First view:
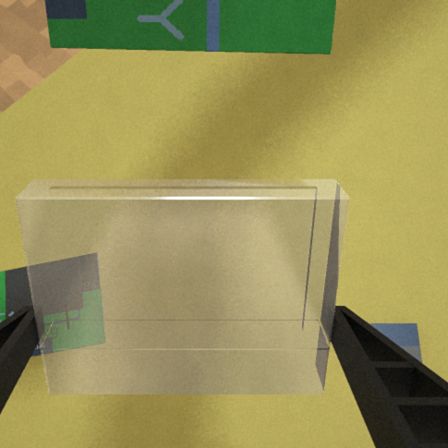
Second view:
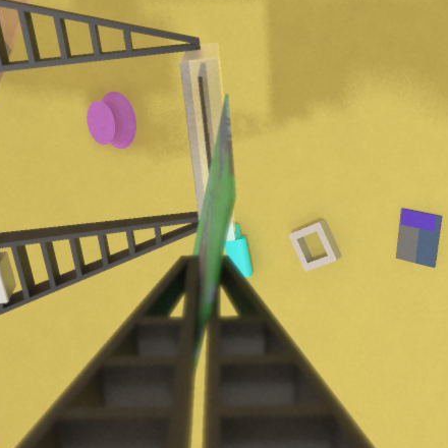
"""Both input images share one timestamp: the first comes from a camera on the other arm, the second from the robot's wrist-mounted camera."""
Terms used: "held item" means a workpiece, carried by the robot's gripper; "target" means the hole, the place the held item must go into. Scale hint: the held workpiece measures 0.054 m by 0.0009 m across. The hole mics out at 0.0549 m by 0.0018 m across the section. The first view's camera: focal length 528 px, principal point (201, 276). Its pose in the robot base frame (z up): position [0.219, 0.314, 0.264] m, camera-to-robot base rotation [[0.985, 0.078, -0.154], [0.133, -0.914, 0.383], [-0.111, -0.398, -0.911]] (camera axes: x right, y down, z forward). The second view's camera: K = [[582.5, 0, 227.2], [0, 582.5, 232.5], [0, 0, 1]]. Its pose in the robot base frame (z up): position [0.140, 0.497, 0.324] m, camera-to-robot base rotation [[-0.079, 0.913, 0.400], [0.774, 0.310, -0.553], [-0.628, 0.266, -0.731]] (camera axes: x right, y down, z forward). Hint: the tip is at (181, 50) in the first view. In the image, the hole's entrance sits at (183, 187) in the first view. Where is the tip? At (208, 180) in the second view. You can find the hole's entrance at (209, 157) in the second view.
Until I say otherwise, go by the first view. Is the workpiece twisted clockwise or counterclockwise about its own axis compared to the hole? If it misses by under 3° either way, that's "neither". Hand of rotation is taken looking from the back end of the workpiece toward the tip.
Clockwise
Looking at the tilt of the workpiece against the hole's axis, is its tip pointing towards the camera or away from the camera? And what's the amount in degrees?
0°
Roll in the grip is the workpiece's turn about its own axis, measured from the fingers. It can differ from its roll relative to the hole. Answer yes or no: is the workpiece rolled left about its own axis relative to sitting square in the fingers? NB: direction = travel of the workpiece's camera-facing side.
Yes
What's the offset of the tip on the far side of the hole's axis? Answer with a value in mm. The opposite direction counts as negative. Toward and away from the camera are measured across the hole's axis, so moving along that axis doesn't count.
0
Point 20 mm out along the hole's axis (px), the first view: (181, 85)
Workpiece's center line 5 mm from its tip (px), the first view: (180, 20)
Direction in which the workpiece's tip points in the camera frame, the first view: [0.00, 0.89, 0.45]
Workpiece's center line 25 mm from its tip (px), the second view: (207, 210)
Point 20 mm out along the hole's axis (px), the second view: (208, 174)
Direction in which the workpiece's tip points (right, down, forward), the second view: [-0.01, -0.40, 0.92]
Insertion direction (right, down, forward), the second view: [-0.01, -0.40, 0.92]
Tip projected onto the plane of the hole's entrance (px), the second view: (210, 156)
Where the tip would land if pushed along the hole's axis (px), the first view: (183, 187)
